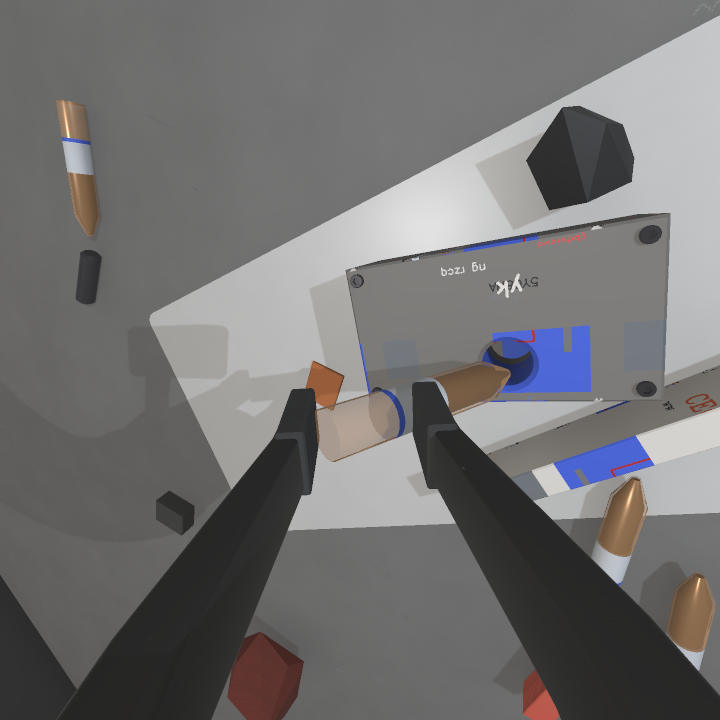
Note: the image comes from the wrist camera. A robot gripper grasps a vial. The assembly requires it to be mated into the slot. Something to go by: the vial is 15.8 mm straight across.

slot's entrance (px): (507, 364)
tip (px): (506, 373)
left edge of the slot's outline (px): (481, 360)
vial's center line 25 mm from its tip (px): (464, 387)
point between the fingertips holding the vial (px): (364, 412)
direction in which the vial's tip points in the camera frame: [0.83, -0.20, 0.52]
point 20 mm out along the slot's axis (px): (503, 382)
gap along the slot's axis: 2.3 mm
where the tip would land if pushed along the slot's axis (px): (506, 371)
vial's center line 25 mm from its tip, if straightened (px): (502, 398)

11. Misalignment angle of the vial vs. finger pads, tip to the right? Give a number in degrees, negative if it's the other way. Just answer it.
55.7

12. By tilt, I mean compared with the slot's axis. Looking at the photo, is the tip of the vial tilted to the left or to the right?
To the right.

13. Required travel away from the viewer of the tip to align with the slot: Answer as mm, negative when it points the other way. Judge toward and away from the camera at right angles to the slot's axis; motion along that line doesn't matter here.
-2.9
